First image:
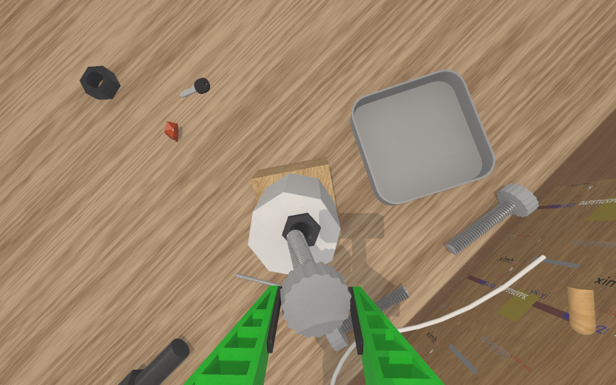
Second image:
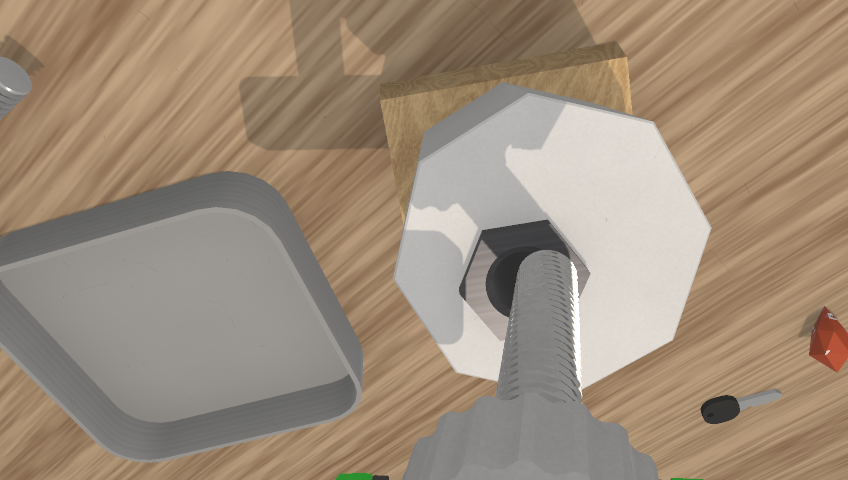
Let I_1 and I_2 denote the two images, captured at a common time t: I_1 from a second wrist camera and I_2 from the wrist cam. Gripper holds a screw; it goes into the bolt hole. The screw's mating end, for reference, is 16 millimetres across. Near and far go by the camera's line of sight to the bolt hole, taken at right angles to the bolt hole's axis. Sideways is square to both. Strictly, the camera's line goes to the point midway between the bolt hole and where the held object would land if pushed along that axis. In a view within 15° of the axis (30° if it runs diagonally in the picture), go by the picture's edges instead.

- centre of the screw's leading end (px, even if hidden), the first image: (295, 237)
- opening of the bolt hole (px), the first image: (301, 232)
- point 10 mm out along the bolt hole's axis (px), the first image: (300, 237)
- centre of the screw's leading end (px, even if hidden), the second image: (547, 276)
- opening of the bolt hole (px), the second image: (524, 283)
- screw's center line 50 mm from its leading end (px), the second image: (540, 374)
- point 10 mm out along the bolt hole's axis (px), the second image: (529, 296)
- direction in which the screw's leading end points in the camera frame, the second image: [0.19, -0.34, 0.92]
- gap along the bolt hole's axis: 4.1 mm
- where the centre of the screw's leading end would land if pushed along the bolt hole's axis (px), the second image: (544, 271)
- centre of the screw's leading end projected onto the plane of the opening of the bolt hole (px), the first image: (295, 235)
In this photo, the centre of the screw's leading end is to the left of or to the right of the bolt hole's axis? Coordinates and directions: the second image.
right
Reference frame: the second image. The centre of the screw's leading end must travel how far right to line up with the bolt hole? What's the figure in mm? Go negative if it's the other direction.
-6.2
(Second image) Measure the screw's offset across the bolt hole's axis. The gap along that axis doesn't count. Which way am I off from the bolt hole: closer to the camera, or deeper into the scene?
Closer to the camera.
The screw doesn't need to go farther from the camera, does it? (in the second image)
Yes, it does.
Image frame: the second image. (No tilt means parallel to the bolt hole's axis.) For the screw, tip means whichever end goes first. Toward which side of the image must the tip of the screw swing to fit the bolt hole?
Left
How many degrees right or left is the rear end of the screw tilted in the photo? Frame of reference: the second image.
11° left.
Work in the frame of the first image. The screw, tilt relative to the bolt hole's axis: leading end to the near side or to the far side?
far side
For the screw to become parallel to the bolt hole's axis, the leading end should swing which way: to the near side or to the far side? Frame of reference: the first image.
near side
